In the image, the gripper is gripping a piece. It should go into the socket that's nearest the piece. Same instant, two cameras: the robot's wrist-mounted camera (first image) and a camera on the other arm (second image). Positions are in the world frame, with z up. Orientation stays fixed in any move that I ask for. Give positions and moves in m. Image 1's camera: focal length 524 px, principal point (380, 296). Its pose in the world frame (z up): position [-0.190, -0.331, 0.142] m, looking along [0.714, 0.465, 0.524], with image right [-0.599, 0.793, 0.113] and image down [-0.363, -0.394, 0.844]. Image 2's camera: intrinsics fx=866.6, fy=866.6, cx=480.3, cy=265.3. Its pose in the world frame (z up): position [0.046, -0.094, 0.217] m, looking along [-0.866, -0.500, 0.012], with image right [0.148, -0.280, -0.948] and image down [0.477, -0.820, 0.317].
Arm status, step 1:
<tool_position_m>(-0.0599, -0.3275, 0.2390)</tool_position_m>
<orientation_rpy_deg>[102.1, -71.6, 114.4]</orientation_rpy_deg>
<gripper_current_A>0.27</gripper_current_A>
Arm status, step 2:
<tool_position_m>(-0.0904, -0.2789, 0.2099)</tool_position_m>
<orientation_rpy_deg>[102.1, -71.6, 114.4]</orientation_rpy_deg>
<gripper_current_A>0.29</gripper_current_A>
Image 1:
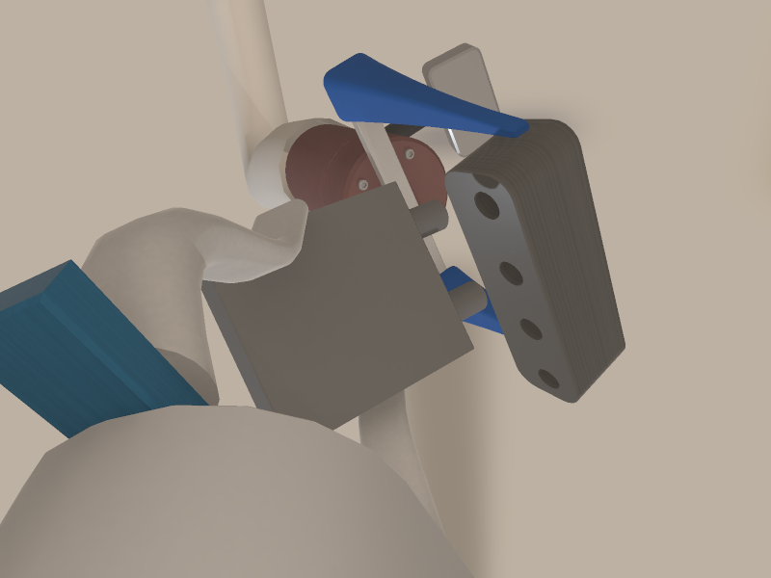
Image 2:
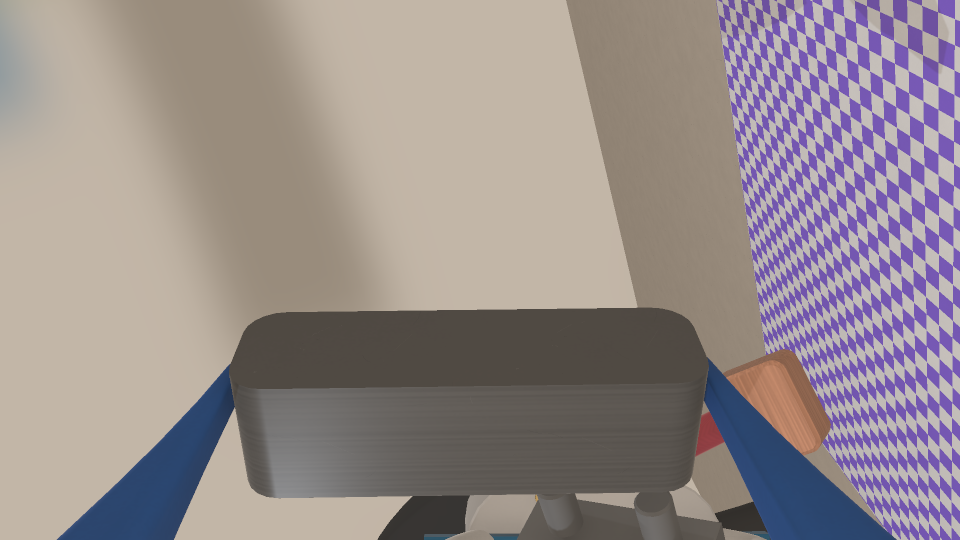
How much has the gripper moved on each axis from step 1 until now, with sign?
(-0.0305, 0.0486, -0.0291)
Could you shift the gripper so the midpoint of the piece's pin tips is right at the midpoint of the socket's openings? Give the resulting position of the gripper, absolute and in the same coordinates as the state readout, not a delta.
(-0.0916, -0.2639, 0.2113)
